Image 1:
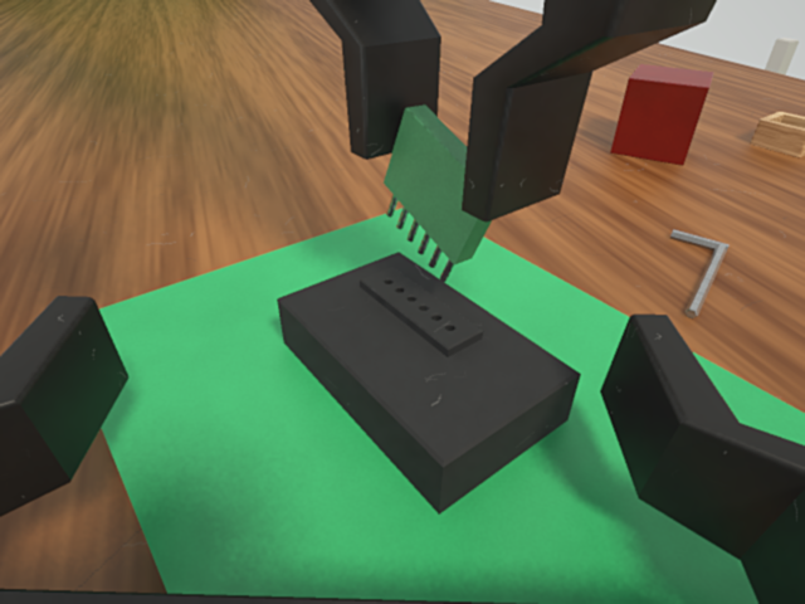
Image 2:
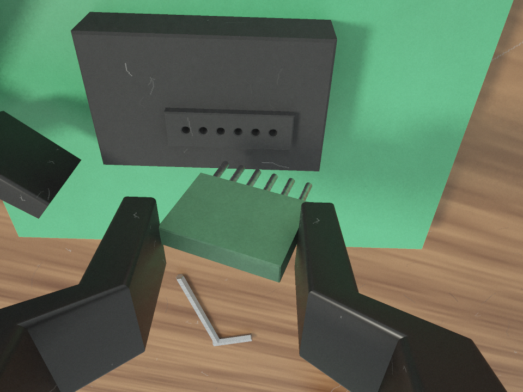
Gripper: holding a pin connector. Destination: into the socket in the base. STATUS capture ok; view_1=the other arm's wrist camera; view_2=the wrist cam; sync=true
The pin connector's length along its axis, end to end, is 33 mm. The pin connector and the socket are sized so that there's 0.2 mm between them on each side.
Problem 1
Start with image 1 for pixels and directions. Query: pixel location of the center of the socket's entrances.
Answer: (417, 302)
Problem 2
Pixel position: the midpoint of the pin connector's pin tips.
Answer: (415, 245)
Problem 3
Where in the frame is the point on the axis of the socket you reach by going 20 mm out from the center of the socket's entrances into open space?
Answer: (419, 235)
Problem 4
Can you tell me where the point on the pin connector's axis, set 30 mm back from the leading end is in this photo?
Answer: (452, 155)
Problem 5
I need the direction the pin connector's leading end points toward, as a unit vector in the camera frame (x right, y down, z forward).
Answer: [-0.26, 0.61, 0.75]
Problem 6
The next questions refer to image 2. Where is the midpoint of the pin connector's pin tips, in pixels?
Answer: (266, 174)
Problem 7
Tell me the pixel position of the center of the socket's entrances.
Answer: (229, 132)
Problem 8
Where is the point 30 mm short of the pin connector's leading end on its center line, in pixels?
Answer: (221, 247)
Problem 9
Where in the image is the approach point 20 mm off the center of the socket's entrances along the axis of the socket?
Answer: (223, 172)
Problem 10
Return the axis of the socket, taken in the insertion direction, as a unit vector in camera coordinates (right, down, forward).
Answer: [0.02, -0.63, 0.77]
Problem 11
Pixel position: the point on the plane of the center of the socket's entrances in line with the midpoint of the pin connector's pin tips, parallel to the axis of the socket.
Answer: (266, 155)
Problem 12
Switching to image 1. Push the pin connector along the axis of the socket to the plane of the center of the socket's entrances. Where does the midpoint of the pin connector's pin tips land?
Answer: (414, 274)
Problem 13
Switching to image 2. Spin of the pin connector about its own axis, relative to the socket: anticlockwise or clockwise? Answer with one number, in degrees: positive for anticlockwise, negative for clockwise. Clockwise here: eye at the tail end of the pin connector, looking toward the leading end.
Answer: 0
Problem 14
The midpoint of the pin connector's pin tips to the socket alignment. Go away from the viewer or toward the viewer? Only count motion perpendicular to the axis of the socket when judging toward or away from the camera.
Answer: Toward
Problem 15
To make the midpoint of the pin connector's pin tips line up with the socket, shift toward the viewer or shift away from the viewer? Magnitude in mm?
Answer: Toward, 7.4 mm
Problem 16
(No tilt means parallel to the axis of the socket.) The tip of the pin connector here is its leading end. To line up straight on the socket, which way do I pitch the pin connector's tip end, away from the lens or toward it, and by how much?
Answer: Away from the lens, 4°
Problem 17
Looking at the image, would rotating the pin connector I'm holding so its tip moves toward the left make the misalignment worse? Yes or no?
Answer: No
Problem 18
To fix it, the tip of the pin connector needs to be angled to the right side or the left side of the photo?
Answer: It needs to be angled to the left side.
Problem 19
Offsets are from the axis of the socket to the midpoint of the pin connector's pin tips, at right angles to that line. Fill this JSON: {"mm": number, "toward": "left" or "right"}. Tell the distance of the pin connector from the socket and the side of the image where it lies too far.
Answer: {"mm": 11.5, "toward": "right"}
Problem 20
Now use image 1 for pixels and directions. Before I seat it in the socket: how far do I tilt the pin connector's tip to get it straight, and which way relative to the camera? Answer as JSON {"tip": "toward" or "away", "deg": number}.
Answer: {"tip": "toward", "deg": 14}
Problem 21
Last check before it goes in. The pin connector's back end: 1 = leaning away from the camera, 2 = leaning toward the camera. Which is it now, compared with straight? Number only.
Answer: 2
